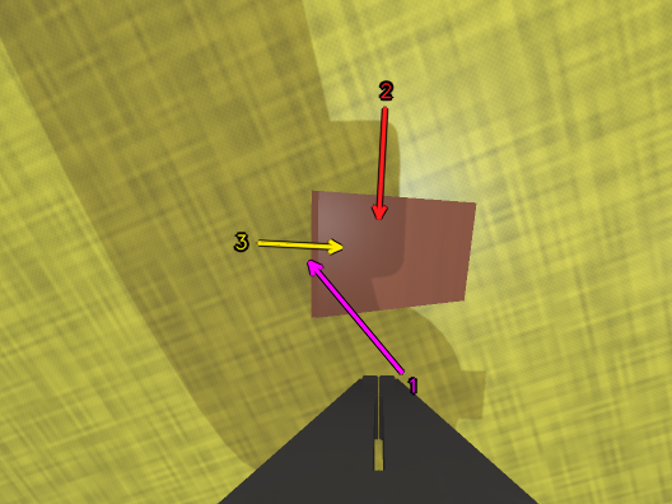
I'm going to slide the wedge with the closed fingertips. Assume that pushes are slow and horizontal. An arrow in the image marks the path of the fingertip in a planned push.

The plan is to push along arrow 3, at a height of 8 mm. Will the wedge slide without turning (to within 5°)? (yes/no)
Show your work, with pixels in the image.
The push goes from (259, 243) to (340, 247).
In the image, it goes mostly right.
The center of mass is at (378, 251).
The push's line passes through the center of mass.
Pushing right, through the center of mass, slides it with almost no turn.
Answer: yes
